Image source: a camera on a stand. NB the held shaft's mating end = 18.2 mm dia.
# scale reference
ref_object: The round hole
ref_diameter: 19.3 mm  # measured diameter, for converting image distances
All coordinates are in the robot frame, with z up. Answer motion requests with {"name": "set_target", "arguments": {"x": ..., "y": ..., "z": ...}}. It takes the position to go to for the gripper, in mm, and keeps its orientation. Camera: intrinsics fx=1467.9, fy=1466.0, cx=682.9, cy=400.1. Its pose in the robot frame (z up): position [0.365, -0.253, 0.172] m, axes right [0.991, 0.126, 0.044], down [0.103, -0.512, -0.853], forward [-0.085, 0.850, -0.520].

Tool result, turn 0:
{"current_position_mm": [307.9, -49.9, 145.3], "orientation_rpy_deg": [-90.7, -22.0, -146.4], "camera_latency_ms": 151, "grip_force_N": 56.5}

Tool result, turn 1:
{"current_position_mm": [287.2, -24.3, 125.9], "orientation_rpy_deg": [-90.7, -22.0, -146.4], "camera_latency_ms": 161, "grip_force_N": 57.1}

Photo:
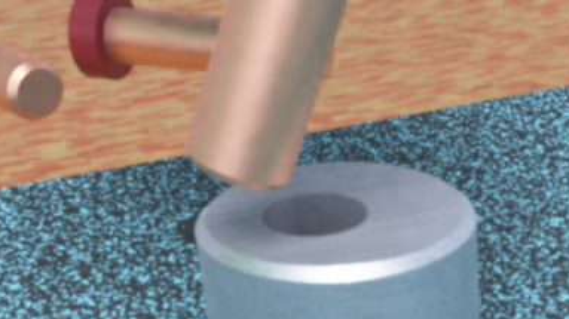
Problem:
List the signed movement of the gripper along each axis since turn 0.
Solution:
[-20.7, 25.6, -19.4]

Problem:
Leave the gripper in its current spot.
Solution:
{"name": "set_target", "arguments": {"x": 287.2, "y": -24.3, "z": 125.9}}

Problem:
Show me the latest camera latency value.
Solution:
161 ms

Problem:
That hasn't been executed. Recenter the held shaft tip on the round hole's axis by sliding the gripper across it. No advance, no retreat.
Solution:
{"name": "set_target", "arguments": {"x": 295.5, "y": -10.9, "z": 125.9}}
